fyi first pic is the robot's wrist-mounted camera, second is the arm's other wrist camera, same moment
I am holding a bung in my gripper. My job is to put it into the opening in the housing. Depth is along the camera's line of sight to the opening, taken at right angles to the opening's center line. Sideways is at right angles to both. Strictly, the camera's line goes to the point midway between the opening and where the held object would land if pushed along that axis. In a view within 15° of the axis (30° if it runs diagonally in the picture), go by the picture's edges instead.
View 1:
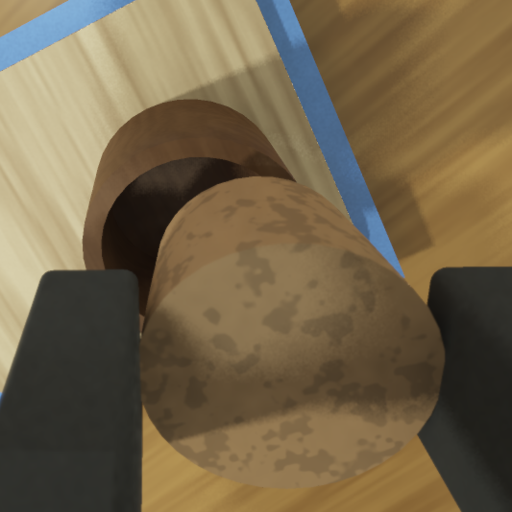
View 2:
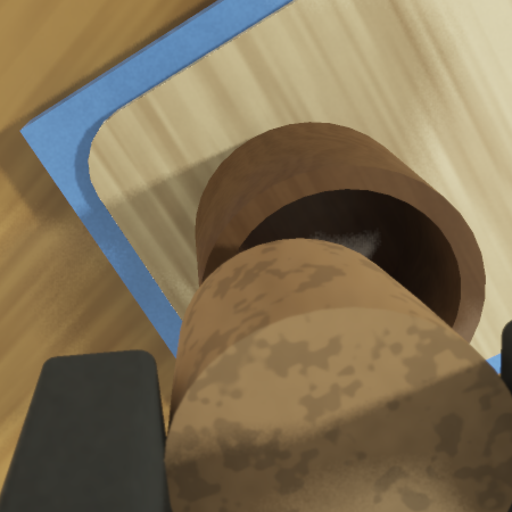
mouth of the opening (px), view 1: [197, 248]
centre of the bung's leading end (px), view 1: [255, 267]
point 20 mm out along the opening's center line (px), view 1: [209, 314]
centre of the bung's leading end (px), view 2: [293, 346]
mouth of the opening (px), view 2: [340, 300]
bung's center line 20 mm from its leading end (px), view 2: [329, 439]
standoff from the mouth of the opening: 0.0092 m
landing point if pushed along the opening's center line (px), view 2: [283, 314]
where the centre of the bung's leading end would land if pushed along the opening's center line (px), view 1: [245, 240]
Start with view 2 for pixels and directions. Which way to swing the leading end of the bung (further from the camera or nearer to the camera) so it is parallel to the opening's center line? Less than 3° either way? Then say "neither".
neither
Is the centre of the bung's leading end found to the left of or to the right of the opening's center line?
left
